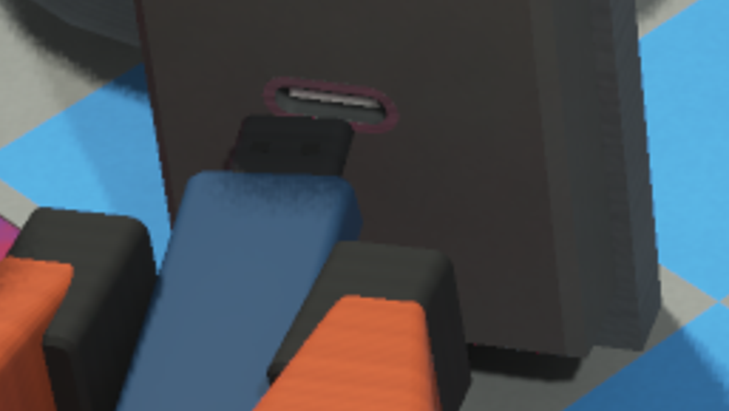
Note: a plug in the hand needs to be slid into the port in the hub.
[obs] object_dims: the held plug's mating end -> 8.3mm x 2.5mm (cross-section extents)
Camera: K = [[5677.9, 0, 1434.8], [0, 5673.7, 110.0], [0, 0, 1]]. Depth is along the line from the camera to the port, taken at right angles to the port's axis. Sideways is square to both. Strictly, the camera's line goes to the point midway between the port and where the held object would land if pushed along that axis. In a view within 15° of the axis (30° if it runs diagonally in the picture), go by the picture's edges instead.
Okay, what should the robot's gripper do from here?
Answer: Swing the plug's rear end 7° left and 4° toward the camera, pivoting on its tip. Twist it 3° clockwise, as seen from its rear end. Shift the plug 1.4 mm right and 0.6 mm away from the camera. Then push it straight in.
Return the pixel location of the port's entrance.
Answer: (330, 104)
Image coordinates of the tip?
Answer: (298, 125)
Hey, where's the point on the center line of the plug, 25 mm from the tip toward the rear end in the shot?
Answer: (219, 388)
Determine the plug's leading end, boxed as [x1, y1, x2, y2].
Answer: [242, 112, 354, 138]
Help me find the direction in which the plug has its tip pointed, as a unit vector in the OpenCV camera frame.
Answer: [0.09, -0.73, 0.68]
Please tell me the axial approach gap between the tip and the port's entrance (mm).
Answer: 4.0 mm
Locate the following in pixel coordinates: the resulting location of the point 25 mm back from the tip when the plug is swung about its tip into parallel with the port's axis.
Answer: (184, 356)
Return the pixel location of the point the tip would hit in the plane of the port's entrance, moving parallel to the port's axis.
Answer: (315, 90)
